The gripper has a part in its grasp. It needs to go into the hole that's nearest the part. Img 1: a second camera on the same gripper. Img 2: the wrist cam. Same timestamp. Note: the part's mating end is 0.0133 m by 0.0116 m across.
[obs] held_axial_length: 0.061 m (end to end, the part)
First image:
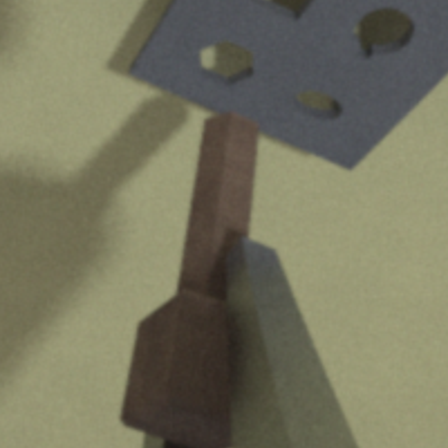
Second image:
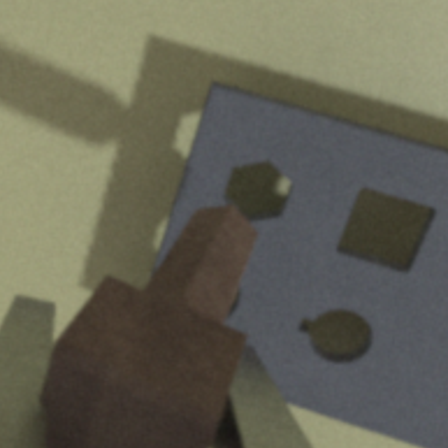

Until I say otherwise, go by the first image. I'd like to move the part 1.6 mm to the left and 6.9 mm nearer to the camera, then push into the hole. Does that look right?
Not yet. Tilt the part's tail end 4.8 deg to the right and 9.0 deg nearer to the camera, pivoting on its tip. Then make that move, and slide it straight in.
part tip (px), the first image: (231, 130)
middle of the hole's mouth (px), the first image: (226, 63)
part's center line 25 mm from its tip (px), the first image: (218, 233)
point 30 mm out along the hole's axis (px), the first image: (222, 161)
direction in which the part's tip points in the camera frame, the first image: [0.17, -0.72, 0.67]
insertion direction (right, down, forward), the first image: [0.10, -0.61, 0.79]
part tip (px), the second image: (221, 237)
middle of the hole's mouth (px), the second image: (257, 192)
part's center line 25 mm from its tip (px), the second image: (188, 300)
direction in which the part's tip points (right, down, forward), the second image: [0.36, -0.24, 0.90]
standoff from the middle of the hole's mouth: 14.2 mm
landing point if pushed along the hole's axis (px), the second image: (223, 205)
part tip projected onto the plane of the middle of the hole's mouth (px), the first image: (232, 87)
